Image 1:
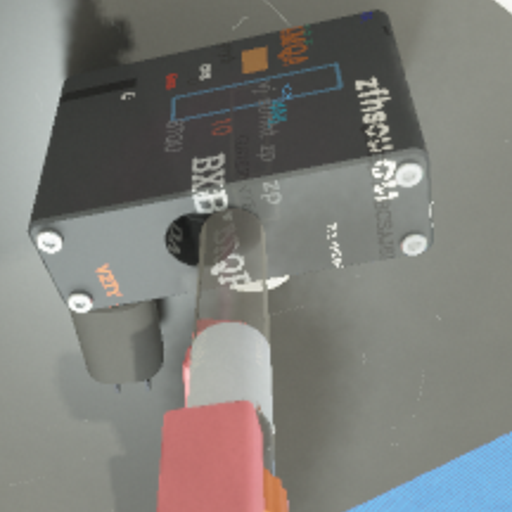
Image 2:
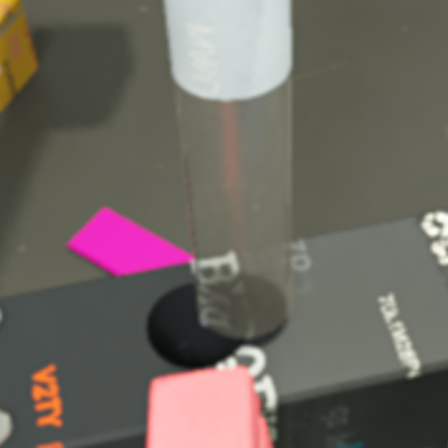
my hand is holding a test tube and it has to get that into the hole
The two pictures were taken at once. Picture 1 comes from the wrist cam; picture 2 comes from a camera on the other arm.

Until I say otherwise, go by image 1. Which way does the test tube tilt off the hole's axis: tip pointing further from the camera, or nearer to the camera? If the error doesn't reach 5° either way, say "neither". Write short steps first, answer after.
If it were straight, the test tube would be seen about 39° from end-on
It's seen about 30° from end-on
Its rear end leans 39 - 30 = 9° nearer to the camera, so its tip points further from the camera
Answer: Further

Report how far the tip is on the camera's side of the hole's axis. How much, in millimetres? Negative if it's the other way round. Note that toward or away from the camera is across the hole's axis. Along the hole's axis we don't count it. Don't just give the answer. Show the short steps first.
Image 1: tip at (233, 235), hole at (200, 240)
Image 2: tip at (245, 307), hole at (197, 324)
Let g be the gap along the axis, d the offset away from image 1's camera, and s the offset to the right in image 1
s ≈ 8.4 mm
In image 1 it looks -1.5 mm out along the axis: 0.64 g + 0.77 d - 0.02 s = -1.5
In image 2 it looks 2.2 mm out along the axis: 0.55 g - 0.83 d - 0.11 s = 2.2
Solving: g = 1.4 mm, d = -2.9 mm
Answer: 2.9

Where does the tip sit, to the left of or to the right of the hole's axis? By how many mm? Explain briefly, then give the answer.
Tip at (233, 235), hole at (200, 240)
Gap along the axis ≈ 1.3 mm
Pushed straight in, it lands at (233, 232)
Its miss has a component of 32.7 px to the right
Scale that way ≈ 3.9 px/mm
Offset = 32.7 / 3.9 = 8.4 mm
Answer: Right, 8.4 mm

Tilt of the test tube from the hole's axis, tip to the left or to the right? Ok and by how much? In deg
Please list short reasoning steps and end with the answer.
Tip at (233, 235)
50 mm back along its center line: (230, 356)
If it were straight, that would be at (235, 384)
The difference has a component of 5.2 px to the left
At about 4.74 px/mm, that's 5.2 / 4.74 = 1.1 mm
Its rear end leans asin(1.1 / 50) = 1° that way, so its tip points to the right
Answer: Right, 1°
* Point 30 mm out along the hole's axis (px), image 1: (198, 323)
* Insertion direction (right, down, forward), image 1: [-0.02, -0.75, 0.66]
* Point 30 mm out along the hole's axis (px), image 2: (185, 216)
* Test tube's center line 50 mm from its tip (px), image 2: (231, 59)
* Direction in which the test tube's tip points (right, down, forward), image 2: [0.05, 0.69, 0.72]
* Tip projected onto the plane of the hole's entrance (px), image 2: (245, 311)
